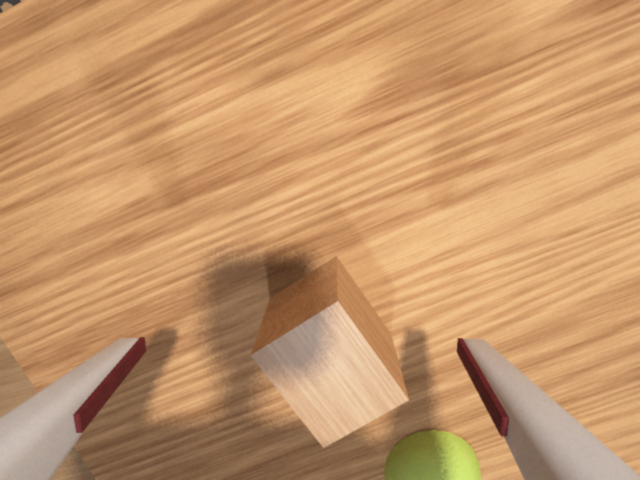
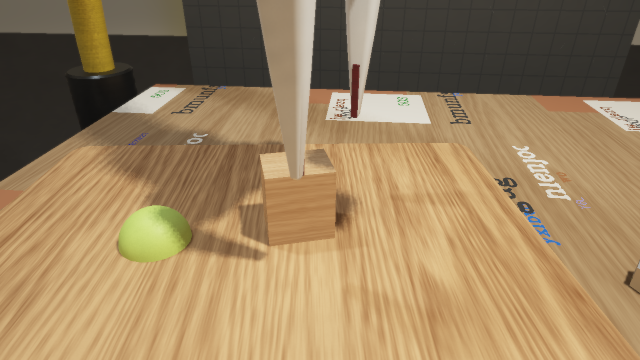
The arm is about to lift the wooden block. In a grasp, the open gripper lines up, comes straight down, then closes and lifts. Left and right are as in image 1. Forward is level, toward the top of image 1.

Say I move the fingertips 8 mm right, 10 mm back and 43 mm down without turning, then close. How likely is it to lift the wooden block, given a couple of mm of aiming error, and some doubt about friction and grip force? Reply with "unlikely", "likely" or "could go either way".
could go either way

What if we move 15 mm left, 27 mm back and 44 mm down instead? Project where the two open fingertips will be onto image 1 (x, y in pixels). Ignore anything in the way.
(157, 350) and (386, 351)

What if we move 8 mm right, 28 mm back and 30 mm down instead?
(205, 373) and (452, 374)

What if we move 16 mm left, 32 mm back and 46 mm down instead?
(158, 359) and (383, 360)

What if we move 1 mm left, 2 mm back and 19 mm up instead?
(117, 382) and (471, 384)
